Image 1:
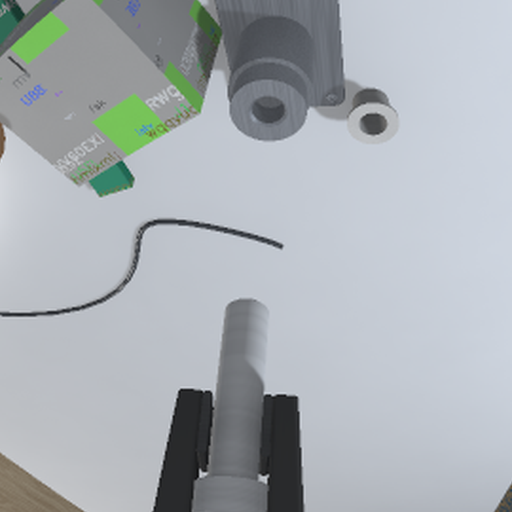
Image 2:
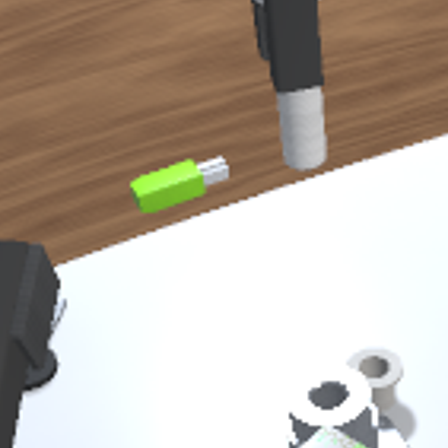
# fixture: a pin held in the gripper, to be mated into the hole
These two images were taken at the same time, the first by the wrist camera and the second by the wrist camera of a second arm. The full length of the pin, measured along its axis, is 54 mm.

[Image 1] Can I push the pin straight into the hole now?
Yes. It's lined up and straight, so slide it straight in.
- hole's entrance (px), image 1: (268, 111)
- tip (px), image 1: (247, 309)
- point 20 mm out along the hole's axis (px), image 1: (264, 145)
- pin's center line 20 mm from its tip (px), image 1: (240, 380)
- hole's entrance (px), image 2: (328, 394)
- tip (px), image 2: (305, 160)
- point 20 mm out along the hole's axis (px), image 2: (323, 348)
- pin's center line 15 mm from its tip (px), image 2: (300, 109)
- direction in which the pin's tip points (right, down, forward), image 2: [0.04, 0.73, 0.68]
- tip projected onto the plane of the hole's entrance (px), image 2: (328, 394)
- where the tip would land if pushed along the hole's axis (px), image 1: (267, 111)
